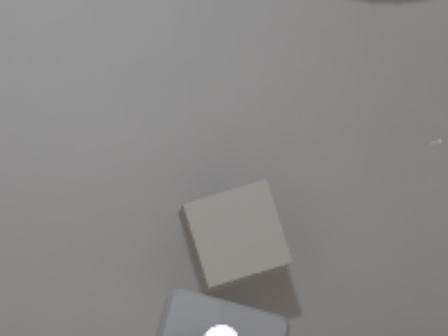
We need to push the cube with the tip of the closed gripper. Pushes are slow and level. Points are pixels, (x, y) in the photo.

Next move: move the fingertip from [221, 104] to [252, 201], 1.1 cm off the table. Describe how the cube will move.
It slides, and turns clockwise by about 30° (seen from above).
